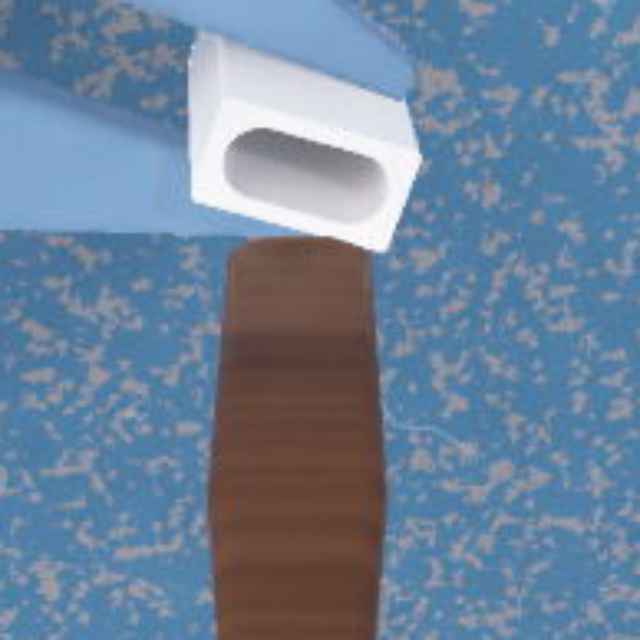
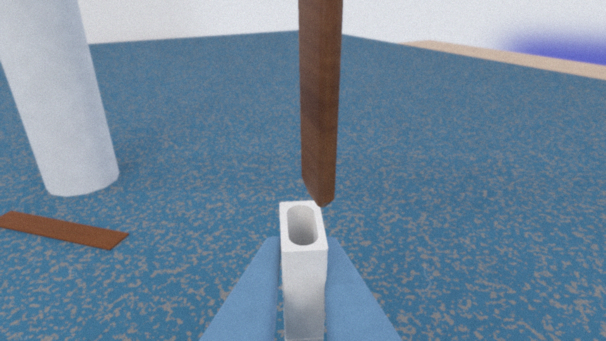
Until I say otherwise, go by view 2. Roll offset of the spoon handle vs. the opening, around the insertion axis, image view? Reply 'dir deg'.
ccw 18
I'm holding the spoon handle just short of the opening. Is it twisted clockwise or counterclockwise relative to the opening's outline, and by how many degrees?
Counterclockwise, 18 degrees.
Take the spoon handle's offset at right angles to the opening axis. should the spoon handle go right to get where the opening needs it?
no
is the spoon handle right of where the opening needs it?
yes
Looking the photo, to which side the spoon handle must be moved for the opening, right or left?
Left
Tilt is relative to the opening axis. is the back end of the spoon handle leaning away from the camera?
no
